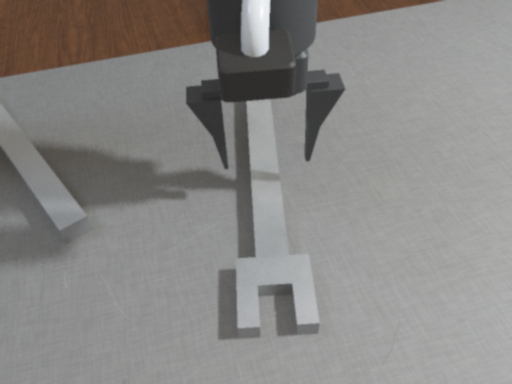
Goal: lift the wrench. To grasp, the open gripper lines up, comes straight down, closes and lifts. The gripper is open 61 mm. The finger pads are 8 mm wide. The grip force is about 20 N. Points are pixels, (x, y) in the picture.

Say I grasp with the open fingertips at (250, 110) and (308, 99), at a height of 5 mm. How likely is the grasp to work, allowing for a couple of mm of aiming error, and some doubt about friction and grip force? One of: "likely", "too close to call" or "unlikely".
unlikely
